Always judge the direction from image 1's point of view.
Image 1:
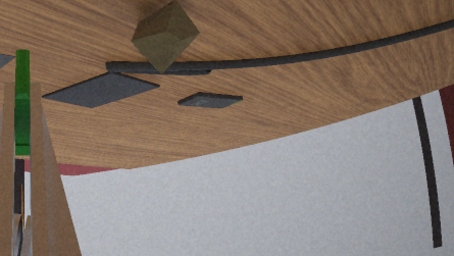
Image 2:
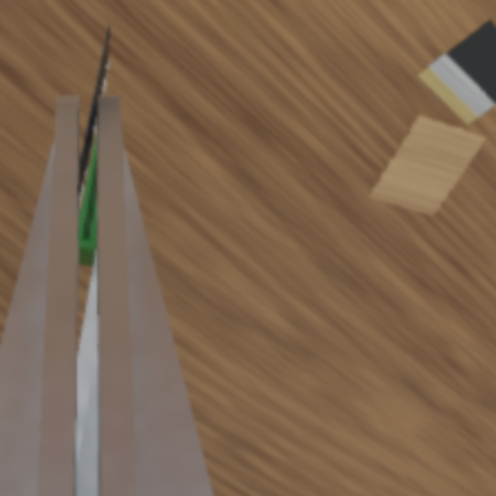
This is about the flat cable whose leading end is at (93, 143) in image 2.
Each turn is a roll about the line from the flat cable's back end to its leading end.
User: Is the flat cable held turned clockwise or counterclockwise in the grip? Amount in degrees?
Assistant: 11 deg counterclockwise
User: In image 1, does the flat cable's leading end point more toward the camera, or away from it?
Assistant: toward
